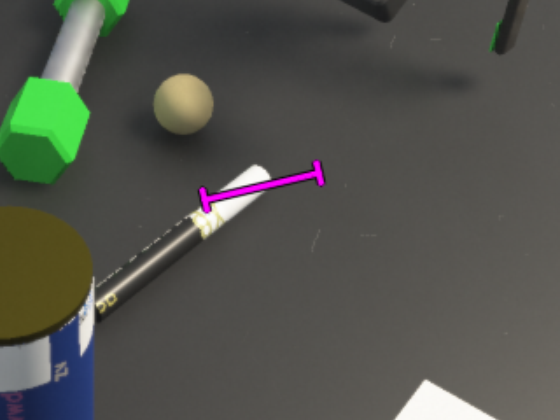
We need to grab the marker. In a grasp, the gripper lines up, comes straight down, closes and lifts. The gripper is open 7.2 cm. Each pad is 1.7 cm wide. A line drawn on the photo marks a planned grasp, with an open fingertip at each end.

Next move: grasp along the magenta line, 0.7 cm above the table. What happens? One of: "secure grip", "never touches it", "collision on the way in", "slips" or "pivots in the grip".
collision on the way in
